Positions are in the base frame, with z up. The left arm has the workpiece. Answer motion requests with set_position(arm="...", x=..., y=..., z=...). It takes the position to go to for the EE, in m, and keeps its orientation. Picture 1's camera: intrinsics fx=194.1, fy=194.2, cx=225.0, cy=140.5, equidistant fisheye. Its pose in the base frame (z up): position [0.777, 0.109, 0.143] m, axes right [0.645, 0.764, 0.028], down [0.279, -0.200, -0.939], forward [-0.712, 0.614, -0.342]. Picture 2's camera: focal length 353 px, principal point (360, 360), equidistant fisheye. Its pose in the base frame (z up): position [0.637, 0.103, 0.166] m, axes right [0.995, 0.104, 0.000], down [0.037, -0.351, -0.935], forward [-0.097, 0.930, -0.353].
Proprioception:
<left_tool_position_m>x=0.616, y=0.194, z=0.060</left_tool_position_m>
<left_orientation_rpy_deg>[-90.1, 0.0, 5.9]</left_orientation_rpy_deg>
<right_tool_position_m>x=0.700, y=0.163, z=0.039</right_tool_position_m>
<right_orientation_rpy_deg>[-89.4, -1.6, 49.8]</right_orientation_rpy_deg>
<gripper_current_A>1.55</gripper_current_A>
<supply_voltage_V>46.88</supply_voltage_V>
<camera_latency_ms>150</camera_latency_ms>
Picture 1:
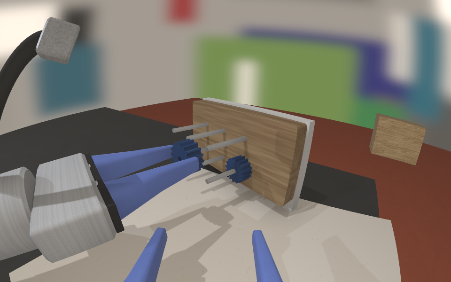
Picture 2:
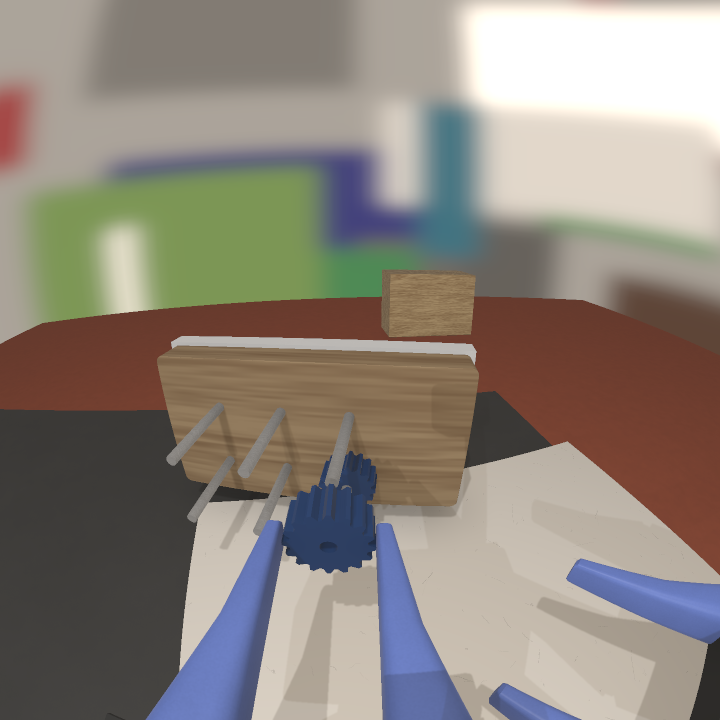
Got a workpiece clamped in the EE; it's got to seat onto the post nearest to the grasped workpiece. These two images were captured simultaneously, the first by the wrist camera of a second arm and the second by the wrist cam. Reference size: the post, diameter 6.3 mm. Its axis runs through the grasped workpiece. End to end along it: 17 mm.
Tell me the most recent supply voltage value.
46.88 V

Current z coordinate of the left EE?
0.060 m

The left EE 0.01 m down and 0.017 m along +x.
set_position(arm="left", x=0.633, y=0.194, z=0.050)
